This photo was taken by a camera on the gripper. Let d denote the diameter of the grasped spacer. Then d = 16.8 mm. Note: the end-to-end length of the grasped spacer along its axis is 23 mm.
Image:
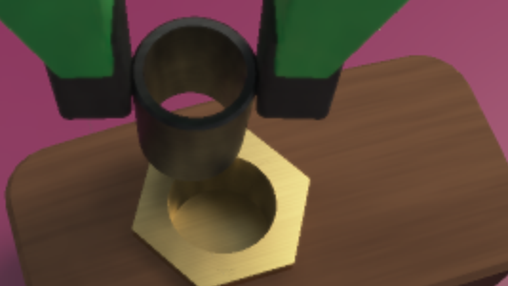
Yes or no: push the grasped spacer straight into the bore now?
No. Swing the grasped spacer's tail end 9° to the far side, pivoting on its leading end. Shift the grasped spacer 5 mm right and 8 mm to the near side. Then guide it straight in.
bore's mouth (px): [222, 202]
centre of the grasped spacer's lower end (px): [191, 131]
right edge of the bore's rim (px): [276, 205]
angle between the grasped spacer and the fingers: 10°
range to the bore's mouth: 12.8 cm
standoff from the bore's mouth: 10 mm
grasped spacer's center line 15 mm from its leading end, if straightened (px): [190, 78]
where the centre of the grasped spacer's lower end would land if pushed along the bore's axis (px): [191, 160]
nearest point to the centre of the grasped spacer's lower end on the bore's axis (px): [224, 176]
